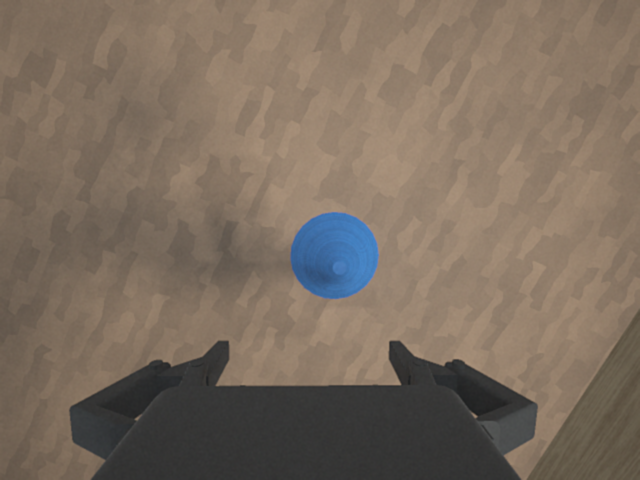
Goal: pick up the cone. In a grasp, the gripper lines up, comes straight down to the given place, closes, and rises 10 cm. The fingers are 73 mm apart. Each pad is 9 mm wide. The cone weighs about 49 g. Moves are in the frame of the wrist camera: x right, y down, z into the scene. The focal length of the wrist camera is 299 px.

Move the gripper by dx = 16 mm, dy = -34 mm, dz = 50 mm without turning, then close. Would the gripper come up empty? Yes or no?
Yes
